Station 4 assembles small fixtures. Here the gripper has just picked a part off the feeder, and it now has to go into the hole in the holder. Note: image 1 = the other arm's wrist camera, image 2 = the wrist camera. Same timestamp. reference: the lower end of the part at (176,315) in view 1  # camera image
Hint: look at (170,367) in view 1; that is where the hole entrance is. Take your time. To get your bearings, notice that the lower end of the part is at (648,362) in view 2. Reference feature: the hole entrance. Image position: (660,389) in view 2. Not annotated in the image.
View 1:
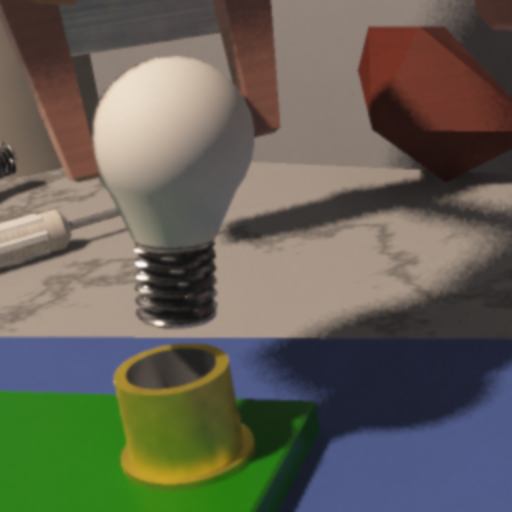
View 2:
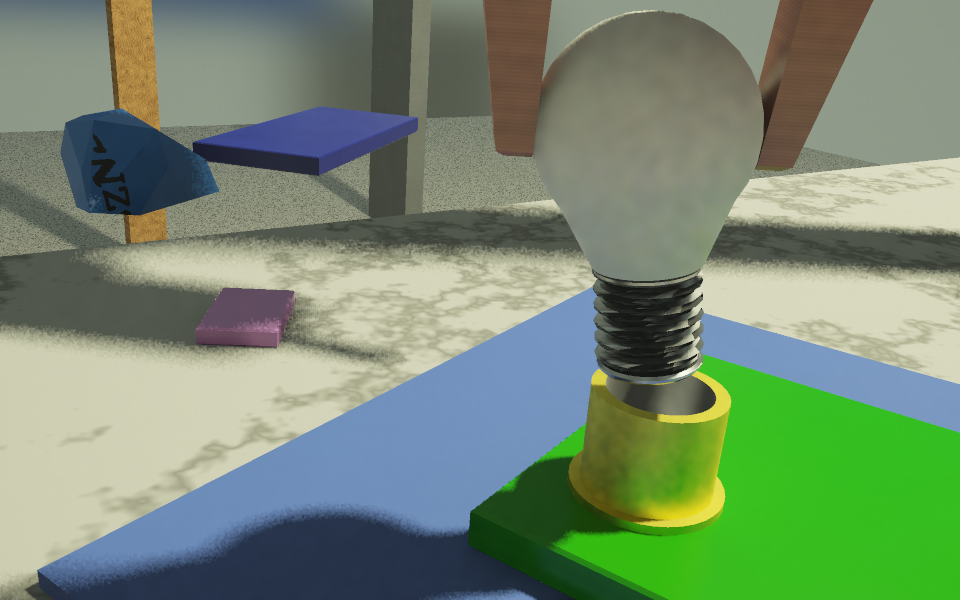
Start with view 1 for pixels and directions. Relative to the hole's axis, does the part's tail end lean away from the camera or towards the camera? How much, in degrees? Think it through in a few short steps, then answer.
If it were straight, the part would be seen about 68° from end-on
It's seen about 70° from end-on
Its tail end leans 70 - 68 = 2° away from the camera, so its lower end points towards the camera
Final answer: 2 degrees away
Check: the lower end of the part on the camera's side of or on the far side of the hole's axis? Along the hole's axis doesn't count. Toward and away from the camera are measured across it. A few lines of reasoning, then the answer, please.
View 1: lower end at (176,315), hole at (170,367)
View 2: lower end at (648,362), hole at (660,389)
Let g be the gap along the axis, d the offset away from view 1's camera, and s the offset to the right in view 1
s ≈ 3.3 mm
In view 1 it looks 10.1 mm out along the axis: 0.91 g + 0.41 d = 10.1
In view 2 it looks 3.8 mm out along the axis: 0.9 g - 0.42 d - 0.05 s = 3.8
Solving: g = 7.8 mm, d = 7.3 mm
Final answer: far side
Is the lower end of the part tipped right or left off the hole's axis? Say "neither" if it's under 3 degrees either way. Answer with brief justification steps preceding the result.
Lower end at (176,315)
50 mm back along its center line: (169,72)
If it were straight, that would be at (130,78)
The difference has a component of 39.6 px right
At about 5.18 px/mm, that's 39.6 / 5.18 = 7.6 mm
Its tail end leans asin(7.6 / 50) = 9° that way, so its lower end points left
Final answer: left
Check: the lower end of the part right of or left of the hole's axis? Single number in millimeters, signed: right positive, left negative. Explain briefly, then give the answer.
Lower end at (176,315), hole at (170,367)
Gap along the axis ≈ 7.8 mm
Pushed straight in, it lands at (183,350)
Its miss has a component of 16.0 px right
Scale that way ≈ 4.92 px/mm
Offset = 16.0 / 4.92 = 3.3 mm
Final answer: 3.3
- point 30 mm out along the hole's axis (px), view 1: (142,227)
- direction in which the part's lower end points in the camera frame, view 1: [0.05, 0.97, 0.23]
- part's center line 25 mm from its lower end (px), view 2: (645,210)
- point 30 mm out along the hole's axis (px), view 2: (687,217)
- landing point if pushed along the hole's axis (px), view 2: (642,406)
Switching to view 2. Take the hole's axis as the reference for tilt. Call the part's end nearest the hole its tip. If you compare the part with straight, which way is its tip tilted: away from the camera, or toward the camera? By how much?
Away from the camera, 2 degrees
